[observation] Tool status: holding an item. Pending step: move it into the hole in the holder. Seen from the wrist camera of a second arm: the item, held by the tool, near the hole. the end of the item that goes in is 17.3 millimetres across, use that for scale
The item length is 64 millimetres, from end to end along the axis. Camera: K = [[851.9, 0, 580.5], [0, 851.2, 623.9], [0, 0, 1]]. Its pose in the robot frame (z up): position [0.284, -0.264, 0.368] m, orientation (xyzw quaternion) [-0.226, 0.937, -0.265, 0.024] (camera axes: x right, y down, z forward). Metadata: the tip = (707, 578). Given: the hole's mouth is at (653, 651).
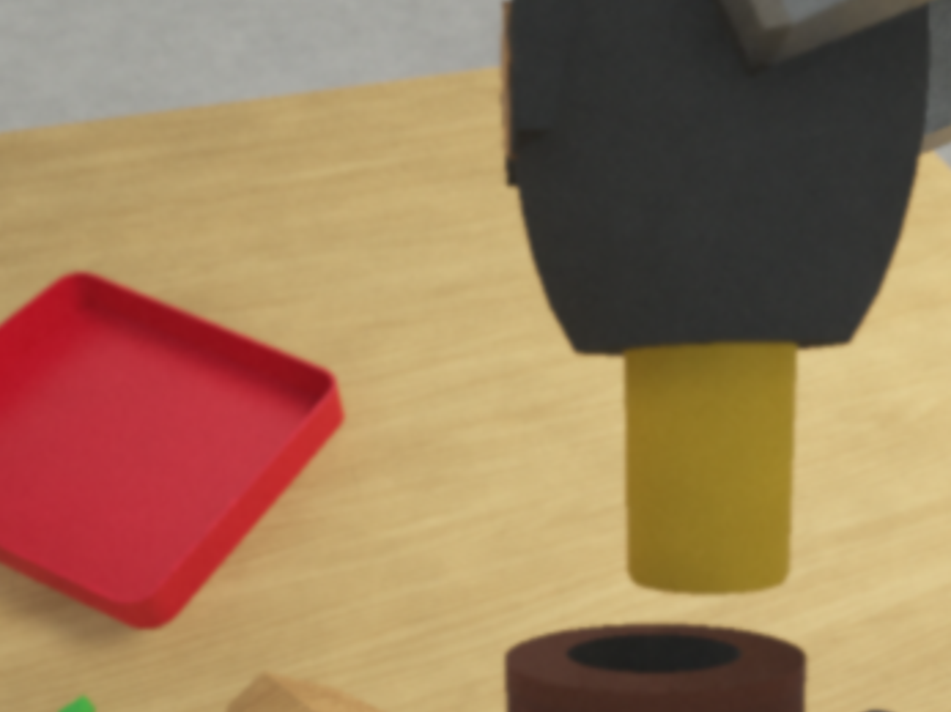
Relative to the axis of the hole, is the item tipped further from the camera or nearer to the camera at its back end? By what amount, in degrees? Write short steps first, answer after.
If it were straight, the item would be seen about 82° from end-on
It's seen about 78° from end-on
Its back end leans 82 - 78 = 4° nearer to the camera, so its tip points further from the camera
Answer: nearer, 4°
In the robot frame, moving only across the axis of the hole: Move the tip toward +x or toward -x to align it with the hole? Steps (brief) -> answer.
Move to the right ≈ -5.7 mm, along [-0.91, -0.38, 0.17]
Move further from the camera ≈ -2.6 mm, along [0.14, -0.67, -0.73]
x: -5.7 × -0.91 + -2.6 × 0.14 = 4.8 mm
Answer: +x
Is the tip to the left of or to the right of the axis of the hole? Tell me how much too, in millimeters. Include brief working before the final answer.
Tip at (707, 578), hole at (653, 651)
Gap along the axis ≈ 7.5 mm
Pushed straight in, it lands at (706, 646)
Its miss has a component of 53.2 px to the right
Scale that way ≈ 9.32 px/mm
Offset = 53.2 / 9.32 = 5.7 mm
Answer: right, 5.7 mm
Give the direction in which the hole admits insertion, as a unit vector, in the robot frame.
[-0.39, 0.64, -0.66]
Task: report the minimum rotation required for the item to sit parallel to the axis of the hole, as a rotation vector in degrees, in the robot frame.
[3, 1, -1]
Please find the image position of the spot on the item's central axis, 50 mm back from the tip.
(712, 48)
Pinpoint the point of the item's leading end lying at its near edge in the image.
(709, 595)
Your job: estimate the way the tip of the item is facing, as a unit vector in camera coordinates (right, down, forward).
[0.03, 0.97, 0.25]
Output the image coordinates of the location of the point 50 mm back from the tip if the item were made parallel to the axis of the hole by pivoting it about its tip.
(711, 62)
